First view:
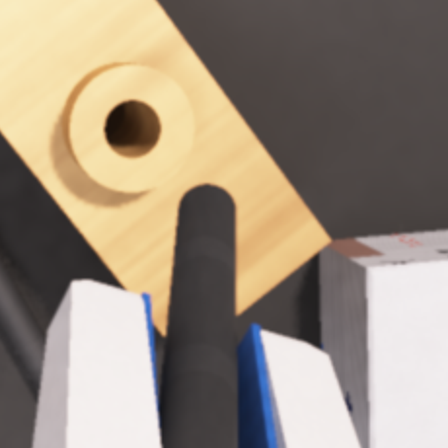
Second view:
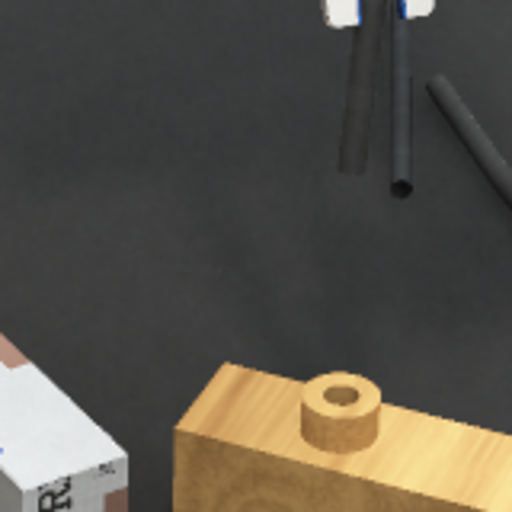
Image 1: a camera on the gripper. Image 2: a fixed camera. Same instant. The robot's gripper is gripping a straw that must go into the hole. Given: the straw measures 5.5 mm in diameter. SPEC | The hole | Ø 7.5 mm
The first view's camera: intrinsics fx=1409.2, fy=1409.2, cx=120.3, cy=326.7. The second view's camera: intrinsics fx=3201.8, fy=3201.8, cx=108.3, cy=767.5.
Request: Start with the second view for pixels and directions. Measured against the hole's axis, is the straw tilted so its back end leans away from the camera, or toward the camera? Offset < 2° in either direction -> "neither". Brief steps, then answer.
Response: If it were straight, the straw would be seen about 60° from end-on
It's seen about 78° from end-on
Its back end leans 78 - 60 = 18° away from the camera, so its tip points toward the camera
Answer: away
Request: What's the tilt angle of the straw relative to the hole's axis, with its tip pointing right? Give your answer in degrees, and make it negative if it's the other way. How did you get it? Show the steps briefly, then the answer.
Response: Tip at x=351, y=171
30 mm back along its center line: x=370, y=15
If it were straight, that would be at x=360, y=31
The difference has a component of 8.8 px right
At about 5.3 px/mm, that's 8.8 / 5.3 = 1.7 mm
Its back end leans asin(1.7 / 30) = 3° that way, so its tip points left
Answer: -3
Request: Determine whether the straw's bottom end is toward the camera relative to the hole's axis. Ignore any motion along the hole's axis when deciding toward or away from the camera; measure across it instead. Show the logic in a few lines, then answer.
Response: Tip at x=351, y=171, hole at x=341, y=395
Gap along the axis ≈ 49.7 mm
Pushed straight in, it lands at x=337, y=385
Its miss has a component of 9.9 px away from the camera
Scale that way ≈ 2.78 px/mm
Offset = 9.9 / 2.78 = 3.6 mm
Answer: no
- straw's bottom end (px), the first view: x=207, y=211
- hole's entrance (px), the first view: x=132, y=129
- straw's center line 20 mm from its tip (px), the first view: x=202, y=303
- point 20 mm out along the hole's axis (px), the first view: x=161, y=143
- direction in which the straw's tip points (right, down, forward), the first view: [0.07, -0.45, 0.89]
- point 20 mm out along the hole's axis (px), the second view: x=347, y=312
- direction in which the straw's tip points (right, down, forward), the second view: [-0.09, 0.92, 0.38]
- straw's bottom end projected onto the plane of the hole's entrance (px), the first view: x=123, y=156
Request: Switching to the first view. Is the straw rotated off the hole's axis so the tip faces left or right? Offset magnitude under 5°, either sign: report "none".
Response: right
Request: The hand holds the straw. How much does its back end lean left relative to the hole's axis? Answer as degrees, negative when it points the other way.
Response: 13
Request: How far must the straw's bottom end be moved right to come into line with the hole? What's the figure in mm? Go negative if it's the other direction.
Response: 1.2
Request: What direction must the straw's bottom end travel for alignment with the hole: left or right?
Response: right
